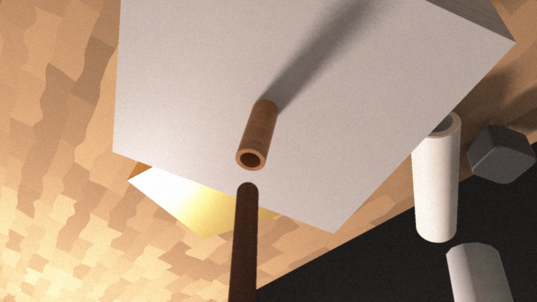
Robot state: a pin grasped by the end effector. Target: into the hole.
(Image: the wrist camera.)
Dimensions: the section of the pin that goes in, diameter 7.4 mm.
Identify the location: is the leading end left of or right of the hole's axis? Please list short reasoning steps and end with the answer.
Leading end at (248, 184), hole at (250, 160)
Gap along the axis ≈ 9.3 mm
Pushed straight in, it lands at (253, 165)
Its miss has a component of 4.9 px right
Scale that way ≈ 2.8 px/mm
Offset = 4.9 / 2.8 = 1.8 mm
So: right
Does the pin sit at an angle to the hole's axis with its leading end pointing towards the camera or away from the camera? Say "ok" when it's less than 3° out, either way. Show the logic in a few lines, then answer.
If it were straight, the pin would be seen about 51° from end-on
It's seen about 49° from end-on
Its tail end leans 51 - 49 = 2° towards the camera, so its leading end points away from the camera
So: ok
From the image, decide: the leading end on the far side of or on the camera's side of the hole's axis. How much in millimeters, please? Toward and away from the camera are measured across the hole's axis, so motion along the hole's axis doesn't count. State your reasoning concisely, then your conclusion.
Leading end at (248, 184), hole at (250, 160)
Gap along the axis ≈ 9.3 mm
Pushed straight in, it lands at (253, 165)
Its miss has a component of 3.9 px away from the camera
Scale that way ≈ 1.89 px/mm
Offset = 3.9 / 1.89 = 2.1 mm
So: 2.1 mm to the far side
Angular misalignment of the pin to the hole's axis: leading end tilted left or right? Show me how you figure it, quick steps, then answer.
Leading end at (248, 184)
30 mm back along its center line: (243, 265)
If it were straight, that would be at (224, 263)
The difference has a component of 18.5 px right
At about 3.53 px/mm, that's 18.5 / 3.53 = 5.2 mm
Its tail end leans asin(5.2 / 30) = 10° that way, so its leading end points left
So: left
